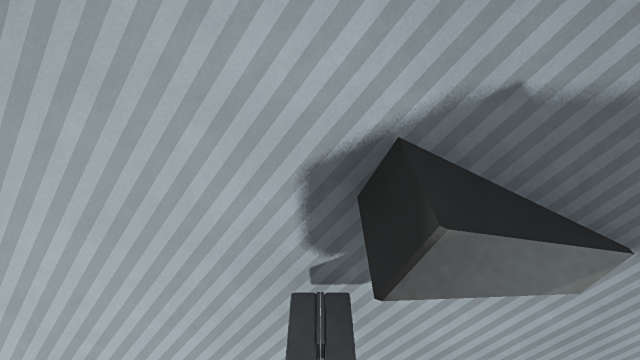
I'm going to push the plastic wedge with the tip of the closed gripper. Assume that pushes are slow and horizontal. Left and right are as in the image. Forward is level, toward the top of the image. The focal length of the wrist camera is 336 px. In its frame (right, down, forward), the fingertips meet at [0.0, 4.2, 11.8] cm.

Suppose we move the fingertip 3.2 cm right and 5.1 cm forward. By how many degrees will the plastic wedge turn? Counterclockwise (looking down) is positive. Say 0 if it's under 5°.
-32
